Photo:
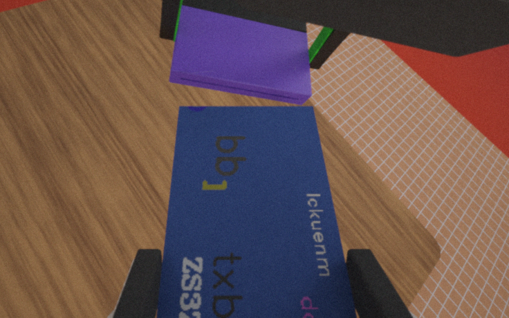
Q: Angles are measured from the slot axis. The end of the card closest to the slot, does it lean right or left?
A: It leans left.

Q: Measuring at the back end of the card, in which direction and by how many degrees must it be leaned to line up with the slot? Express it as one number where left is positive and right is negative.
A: +3°

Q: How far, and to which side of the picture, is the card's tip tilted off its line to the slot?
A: 3° to the left

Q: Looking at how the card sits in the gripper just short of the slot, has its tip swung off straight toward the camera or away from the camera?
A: Its tip has swung 10° away from the camera.

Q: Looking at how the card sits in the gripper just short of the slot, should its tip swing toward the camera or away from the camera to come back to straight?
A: Its tip should swing 10° toward the camera.

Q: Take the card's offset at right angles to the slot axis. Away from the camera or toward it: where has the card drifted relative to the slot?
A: Toward it

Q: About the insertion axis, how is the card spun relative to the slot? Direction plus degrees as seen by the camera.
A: CCW 15°

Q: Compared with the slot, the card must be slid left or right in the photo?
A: Left
